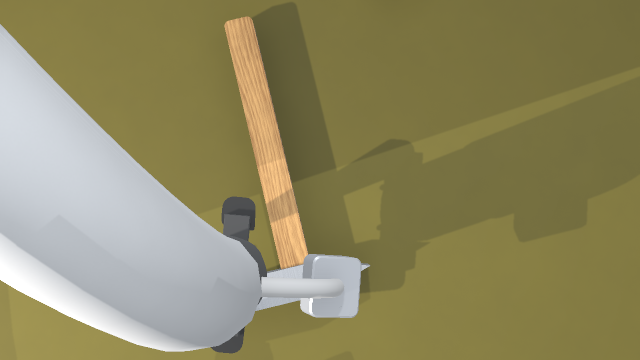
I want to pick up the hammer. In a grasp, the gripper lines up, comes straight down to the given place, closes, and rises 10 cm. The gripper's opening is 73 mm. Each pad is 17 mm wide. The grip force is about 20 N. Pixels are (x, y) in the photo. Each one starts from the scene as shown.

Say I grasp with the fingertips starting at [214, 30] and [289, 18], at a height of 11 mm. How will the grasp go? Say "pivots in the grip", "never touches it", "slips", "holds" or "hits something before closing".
pivots in the grip

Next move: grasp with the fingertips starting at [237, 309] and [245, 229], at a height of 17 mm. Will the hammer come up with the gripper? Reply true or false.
false

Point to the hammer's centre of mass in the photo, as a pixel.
[291, 265]
